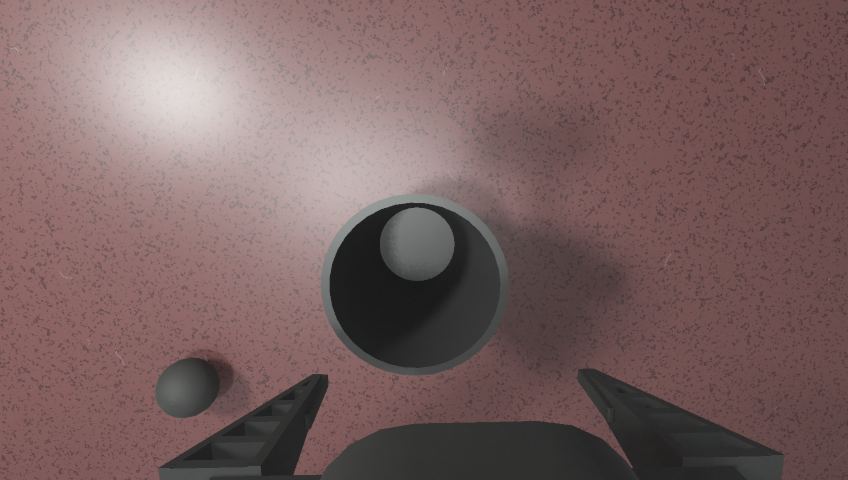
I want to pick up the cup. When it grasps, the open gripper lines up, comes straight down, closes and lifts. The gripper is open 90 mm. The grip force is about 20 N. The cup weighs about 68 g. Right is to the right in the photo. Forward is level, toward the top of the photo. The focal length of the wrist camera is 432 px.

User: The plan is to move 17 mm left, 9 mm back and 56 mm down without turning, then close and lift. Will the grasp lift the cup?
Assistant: No.
